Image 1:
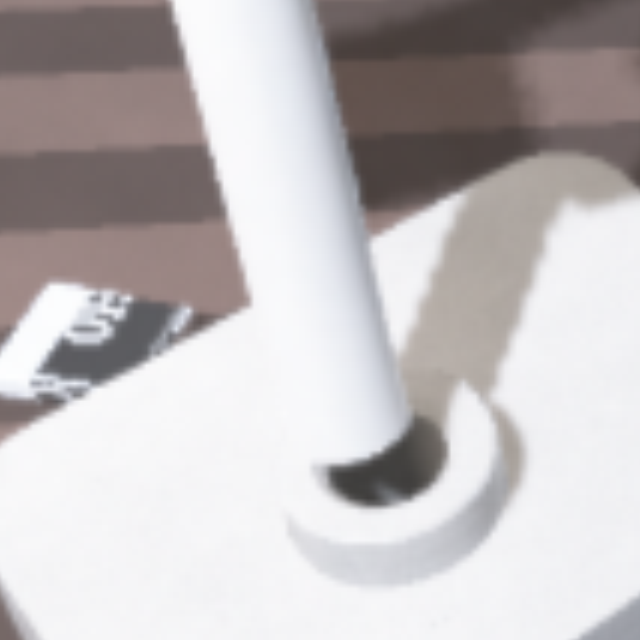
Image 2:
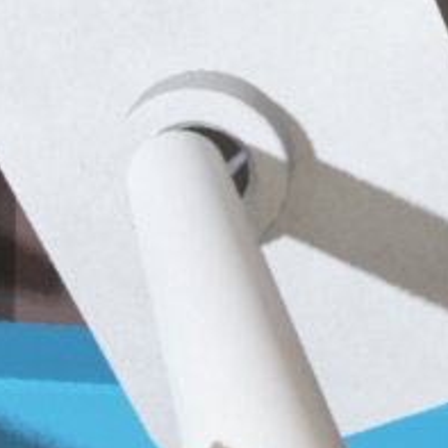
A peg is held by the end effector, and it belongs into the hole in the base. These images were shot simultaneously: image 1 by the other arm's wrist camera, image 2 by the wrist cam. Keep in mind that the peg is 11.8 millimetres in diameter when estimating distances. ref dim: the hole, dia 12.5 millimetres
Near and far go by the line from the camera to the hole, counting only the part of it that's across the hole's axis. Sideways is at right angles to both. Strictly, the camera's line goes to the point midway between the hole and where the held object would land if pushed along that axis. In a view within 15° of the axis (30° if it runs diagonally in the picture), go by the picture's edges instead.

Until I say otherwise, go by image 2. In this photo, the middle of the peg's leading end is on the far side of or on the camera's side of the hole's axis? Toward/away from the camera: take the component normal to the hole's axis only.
Camera's side
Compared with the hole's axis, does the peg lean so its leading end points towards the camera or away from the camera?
Away
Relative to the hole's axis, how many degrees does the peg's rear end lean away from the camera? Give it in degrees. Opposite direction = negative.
-6.7
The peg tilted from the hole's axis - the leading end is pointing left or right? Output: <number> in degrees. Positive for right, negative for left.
-15.8
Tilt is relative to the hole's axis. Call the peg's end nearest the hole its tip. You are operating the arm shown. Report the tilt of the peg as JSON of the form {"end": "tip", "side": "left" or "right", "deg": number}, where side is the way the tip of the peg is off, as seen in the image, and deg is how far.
{"end": "tip", "side": "left", "deg": 15.8}
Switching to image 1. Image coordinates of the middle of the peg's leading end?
[352, 435]
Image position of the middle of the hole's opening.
[385, 450]
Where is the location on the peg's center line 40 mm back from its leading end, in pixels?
[259, 64]
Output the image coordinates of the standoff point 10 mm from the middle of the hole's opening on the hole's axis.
[368, 384]
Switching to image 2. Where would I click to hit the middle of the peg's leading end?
[176, 174]
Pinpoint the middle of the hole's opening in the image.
[198, 176]
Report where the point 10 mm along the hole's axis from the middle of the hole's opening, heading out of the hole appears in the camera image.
[184, 212]
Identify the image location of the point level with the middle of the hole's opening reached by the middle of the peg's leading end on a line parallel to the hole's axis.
[183, 156]
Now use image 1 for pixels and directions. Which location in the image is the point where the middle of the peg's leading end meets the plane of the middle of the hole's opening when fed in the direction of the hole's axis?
[361, 469]
